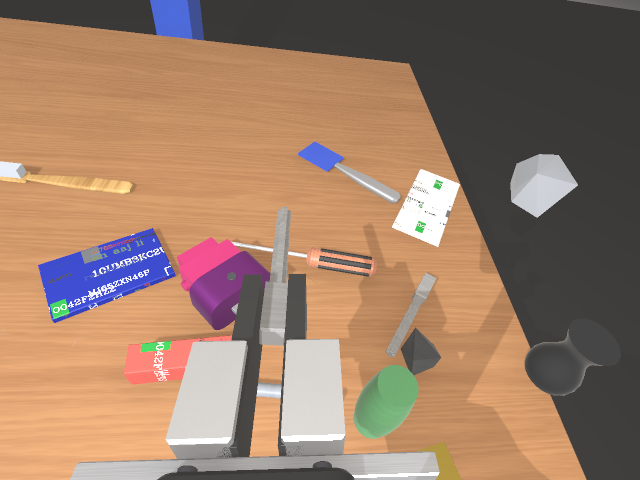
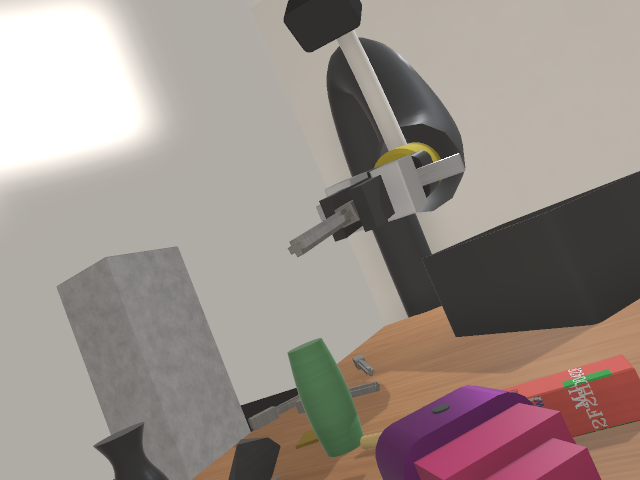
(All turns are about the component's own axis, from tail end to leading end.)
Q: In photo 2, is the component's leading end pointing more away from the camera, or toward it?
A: toward
